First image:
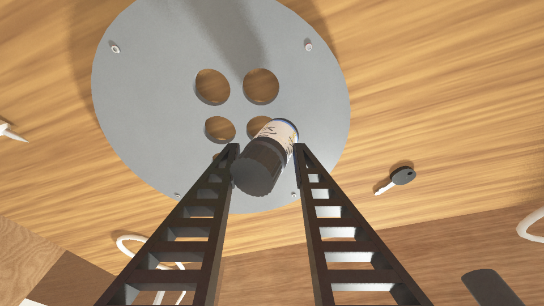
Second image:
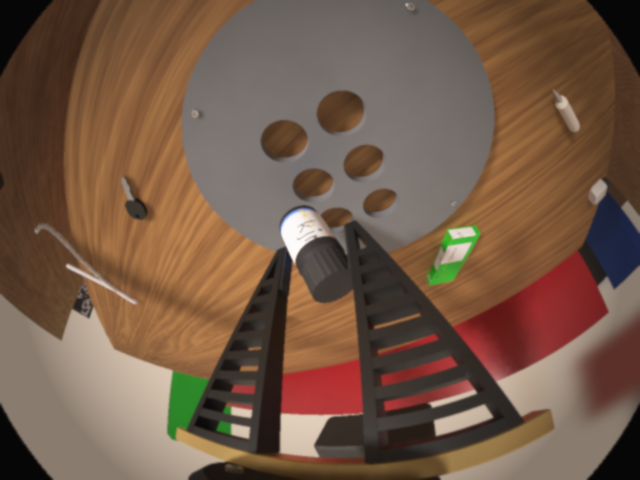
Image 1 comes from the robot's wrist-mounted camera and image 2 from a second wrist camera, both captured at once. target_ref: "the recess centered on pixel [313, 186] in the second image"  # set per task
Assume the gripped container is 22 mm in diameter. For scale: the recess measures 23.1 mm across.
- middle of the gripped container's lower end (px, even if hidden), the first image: (282, 133)
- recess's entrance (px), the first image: (262, 130)
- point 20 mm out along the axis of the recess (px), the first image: (261, 146)
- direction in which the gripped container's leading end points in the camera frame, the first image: [0.35, -0.48, 0.81]
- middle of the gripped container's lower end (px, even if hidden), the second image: (298, 221)
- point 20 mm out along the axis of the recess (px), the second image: (315, 209)
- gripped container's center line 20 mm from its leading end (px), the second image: (312, 245)
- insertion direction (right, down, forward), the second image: [-0.05, -0.74, 0.67]
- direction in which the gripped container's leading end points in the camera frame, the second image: [-0.39, -0.62, 0.68]
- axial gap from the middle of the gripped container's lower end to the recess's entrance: 14.8 mm
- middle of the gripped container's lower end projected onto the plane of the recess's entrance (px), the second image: (298, 203)
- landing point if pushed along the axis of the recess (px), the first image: (280, 122)

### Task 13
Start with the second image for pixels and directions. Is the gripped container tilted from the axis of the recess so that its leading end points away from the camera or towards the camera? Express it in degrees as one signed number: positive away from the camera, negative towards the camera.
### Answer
6

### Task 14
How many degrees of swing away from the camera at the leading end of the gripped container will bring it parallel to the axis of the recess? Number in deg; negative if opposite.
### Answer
-6

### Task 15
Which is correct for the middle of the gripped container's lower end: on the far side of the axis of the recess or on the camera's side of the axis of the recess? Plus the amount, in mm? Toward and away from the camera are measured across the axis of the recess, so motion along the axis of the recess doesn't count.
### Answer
12.0 mm to the far side

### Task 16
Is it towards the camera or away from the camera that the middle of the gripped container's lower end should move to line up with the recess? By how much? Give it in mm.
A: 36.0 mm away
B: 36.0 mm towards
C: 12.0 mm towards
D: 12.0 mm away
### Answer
C

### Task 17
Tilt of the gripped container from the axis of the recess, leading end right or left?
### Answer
left

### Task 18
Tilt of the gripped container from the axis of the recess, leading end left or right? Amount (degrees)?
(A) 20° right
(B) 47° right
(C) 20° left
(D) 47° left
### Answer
C

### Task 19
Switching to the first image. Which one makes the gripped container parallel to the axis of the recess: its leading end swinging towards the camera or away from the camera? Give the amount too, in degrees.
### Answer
5° towards

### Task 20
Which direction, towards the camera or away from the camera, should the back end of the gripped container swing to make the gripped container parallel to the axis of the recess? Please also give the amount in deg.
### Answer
5° away

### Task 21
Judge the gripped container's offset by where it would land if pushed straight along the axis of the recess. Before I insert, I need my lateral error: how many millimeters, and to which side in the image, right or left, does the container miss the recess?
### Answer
13.3 mm, right
